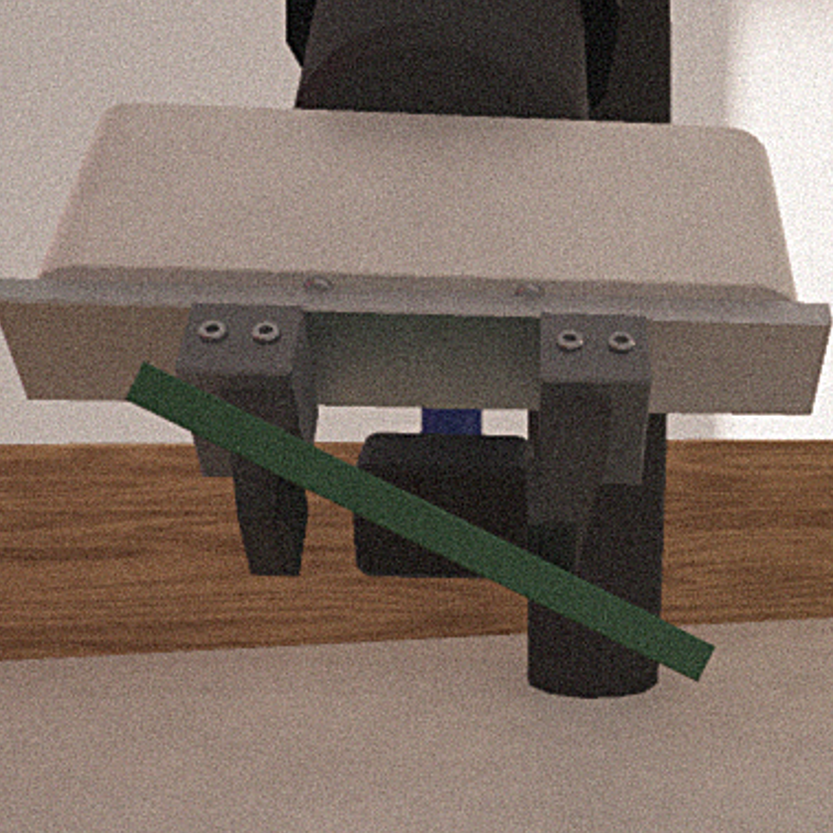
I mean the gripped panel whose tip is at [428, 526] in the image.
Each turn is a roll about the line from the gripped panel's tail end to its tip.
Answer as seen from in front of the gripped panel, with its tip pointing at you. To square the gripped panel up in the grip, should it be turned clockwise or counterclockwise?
Counterclockwise
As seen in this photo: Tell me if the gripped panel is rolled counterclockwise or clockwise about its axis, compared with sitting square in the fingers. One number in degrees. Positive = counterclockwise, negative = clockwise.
-26
